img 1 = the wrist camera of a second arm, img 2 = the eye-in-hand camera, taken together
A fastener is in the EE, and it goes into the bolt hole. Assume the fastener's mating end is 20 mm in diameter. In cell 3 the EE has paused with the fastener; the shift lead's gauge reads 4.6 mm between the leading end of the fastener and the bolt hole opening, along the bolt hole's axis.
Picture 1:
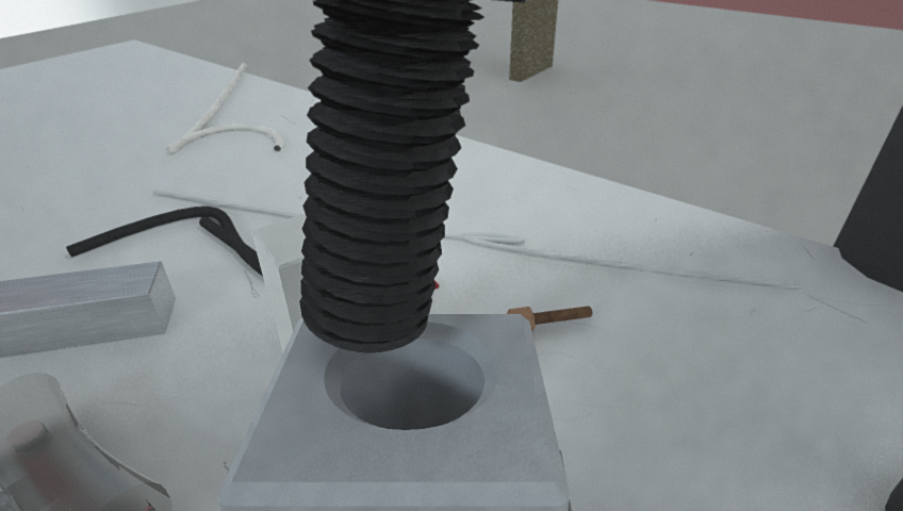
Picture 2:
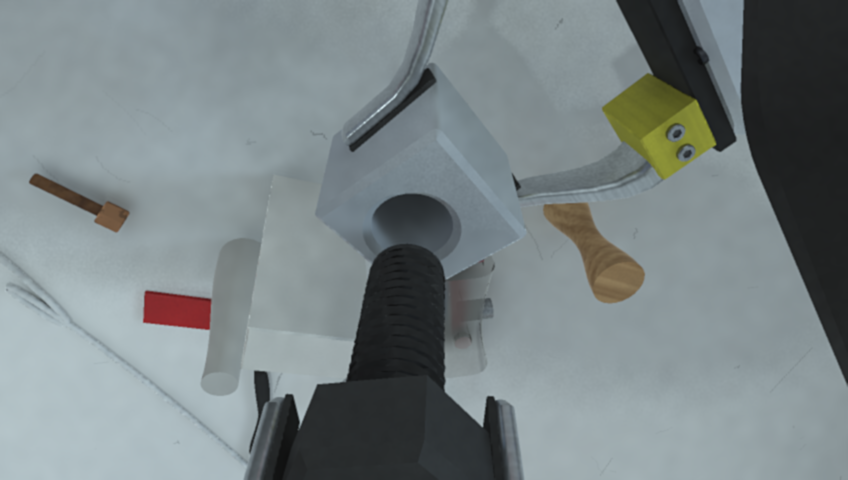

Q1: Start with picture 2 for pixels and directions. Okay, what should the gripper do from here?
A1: Swing the fastener's back end 3° to the right and 10° away from the viewer, pivoting on its tip. Shift the fastener 1 mm to the right and 11 mm toward the viewer. Then slide it straight in.
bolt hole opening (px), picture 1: (412, 368)
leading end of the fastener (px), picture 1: (365, 314)
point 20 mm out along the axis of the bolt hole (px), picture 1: (407, 242)
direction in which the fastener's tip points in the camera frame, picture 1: [-0.16, 0.86, 0.49]
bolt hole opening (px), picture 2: (411, 231)
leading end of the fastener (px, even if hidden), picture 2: (407, 274)
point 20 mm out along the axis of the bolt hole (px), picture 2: (411, 288)
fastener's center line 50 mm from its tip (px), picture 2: (390, 433)
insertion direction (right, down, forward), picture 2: [-0.01, -0.65, 0.76]
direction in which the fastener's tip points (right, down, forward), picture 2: [0.03, -0.51, 0.86]
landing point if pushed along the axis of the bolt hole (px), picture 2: (407, 262)
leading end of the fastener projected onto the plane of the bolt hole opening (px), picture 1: (367, 339)
